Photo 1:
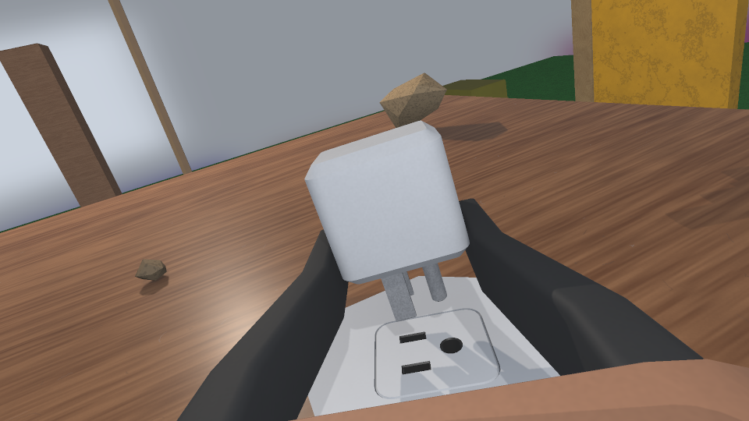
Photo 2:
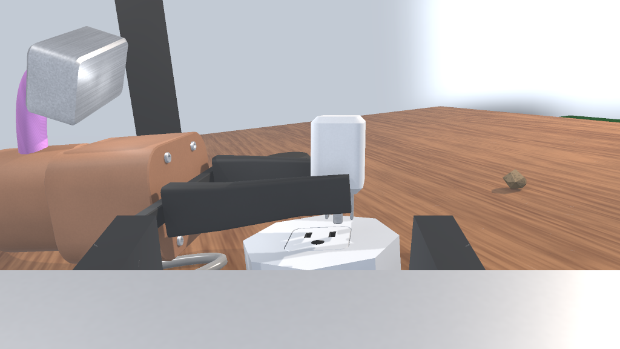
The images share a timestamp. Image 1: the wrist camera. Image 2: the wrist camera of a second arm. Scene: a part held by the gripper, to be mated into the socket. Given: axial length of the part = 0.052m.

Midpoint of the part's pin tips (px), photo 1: (421, 302)
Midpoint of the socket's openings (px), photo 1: (431, 348)
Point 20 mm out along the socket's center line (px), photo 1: (418, 293)
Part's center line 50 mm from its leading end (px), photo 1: (371, 149)
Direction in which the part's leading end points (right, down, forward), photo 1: [0.31, 0.90, 0.30]
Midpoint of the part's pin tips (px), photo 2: (338, 220)
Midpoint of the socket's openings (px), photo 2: (319, 238)
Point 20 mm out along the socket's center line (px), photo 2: (315, 200)
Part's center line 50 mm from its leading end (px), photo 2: (339, 120)
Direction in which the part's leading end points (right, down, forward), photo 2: [0.00, 0.99, 0.14]
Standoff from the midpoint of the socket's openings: 8.9 mm
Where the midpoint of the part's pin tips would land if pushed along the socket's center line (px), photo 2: (339, 237)
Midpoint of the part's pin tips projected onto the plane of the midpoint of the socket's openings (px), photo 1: (426, 325)

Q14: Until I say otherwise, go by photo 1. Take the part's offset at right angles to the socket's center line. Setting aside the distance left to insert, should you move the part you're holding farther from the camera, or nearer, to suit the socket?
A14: Nearer

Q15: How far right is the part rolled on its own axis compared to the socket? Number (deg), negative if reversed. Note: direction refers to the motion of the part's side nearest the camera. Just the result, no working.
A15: 0.0

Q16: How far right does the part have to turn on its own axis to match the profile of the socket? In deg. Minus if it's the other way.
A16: 0.0

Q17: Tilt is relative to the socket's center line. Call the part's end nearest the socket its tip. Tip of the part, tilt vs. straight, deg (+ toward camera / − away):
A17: 4.6°

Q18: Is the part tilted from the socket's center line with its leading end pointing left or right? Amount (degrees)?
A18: Right, 4.6 degrees

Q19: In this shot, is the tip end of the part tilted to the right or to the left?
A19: It's tilted to the right.
